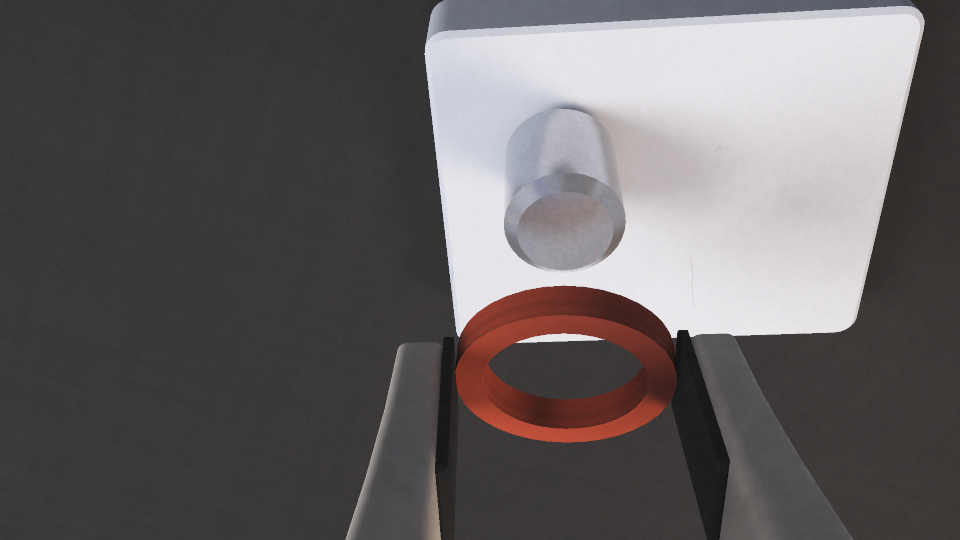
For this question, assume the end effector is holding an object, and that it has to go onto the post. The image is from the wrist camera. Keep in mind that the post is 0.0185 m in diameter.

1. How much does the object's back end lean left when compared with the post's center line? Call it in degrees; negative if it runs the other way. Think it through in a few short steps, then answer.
Leading end at (564, 354)
10 mm back along its center line: (564, 419)
If it were straight, that would be at (568, 409)
The difference has a component of 4.2 px left
At about 8.12 px/mm, that's 4.2 / 8.12 = 0.5 mm
Its back end leans asin(0.5 / 10) = 3° that way, so its leading end points right
=> +3
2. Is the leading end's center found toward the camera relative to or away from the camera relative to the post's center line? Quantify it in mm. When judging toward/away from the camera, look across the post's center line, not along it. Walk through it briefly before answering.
Leading end at (564, 354), post at (565, 232)
Gap along the axis ≈ 24.4 mm
Pushed straight on, it lands at (558, 244)
Its miss has a component of 11.7 px away from the camera
Scale that way ≈ 5.38 px/mm
Offset = 11.7 / 5.38 = 2.2 mm
=> Away, 2.2 mm
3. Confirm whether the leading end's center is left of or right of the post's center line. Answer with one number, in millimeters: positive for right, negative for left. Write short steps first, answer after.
Leading end at (564, 354), post at (565, 232)
Gap along the axis ≈ 24.4 mm
Pushed straight on, it lands at (558, 244)
Its miss has a component of 7.8 px left
Scale that way ≈ 6.66 px/mm
Offset = 7.8 / 6.66 = 1.2 mm
=> -1.2
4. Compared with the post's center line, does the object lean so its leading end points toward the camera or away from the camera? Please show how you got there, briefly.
If it were straight, the object would be seen about 43° from end-on
It's seen about 53° from end-on
Its back end leans 53 - 43 = 10° away from the camera, so its leading end points toward the camera
=> Toward
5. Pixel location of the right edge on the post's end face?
(613, 228)
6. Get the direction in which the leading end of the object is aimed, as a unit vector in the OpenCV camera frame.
[0.06, -0.76, 0.65]
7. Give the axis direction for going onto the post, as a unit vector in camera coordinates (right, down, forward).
[0.03, -0.62, 0.78]
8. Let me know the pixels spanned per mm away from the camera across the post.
5.4
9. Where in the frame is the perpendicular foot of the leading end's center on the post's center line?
(572, 341)
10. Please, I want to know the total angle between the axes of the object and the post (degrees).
11°
